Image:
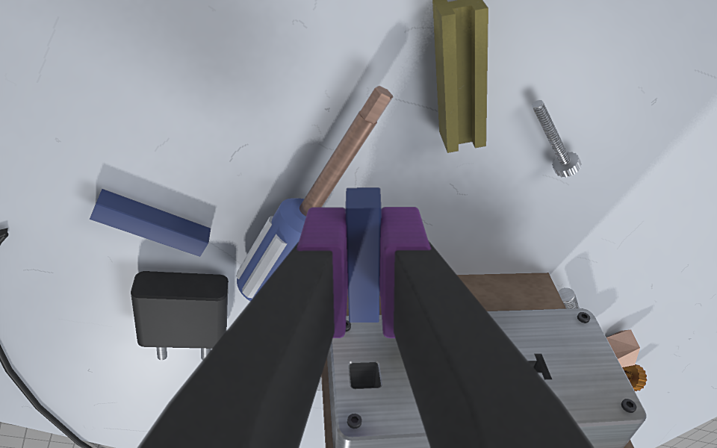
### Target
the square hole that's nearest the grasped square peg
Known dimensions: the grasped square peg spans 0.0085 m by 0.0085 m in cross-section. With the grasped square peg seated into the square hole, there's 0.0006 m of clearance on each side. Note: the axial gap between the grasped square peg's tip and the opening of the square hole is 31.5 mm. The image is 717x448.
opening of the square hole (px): (364, 374)
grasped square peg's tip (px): (363, 311)
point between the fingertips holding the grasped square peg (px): (363, 247)
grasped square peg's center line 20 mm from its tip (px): (363, 259)
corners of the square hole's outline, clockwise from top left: (348, 362), (377, 361), (381, 386), (351, 388)
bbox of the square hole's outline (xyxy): [348, 361, 381, 388]
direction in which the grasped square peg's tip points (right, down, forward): [0.01, 0.78, 0.62]
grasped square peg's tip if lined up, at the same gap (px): (373, 311)
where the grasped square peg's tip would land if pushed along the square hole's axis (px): (356, 374)

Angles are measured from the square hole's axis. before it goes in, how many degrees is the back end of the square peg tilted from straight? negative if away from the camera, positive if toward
-2°

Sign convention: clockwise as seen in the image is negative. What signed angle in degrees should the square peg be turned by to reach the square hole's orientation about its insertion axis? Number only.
6

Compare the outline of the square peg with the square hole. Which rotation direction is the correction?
Counterclockwise

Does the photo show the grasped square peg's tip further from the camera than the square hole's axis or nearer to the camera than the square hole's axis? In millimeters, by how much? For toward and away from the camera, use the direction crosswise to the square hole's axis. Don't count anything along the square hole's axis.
0 mm

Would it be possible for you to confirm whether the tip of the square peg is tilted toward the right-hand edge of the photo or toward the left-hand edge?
It is tilted toward the right-hand edge.

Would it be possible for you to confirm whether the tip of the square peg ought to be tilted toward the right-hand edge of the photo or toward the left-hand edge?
It ought to be tilted toward the left-hand edge.

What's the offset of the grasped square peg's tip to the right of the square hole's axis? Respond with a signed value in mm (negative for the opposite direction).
-3

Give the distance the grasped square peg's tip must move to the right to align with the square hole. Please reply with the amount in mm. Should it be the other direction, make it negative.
3
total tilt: 5 deg
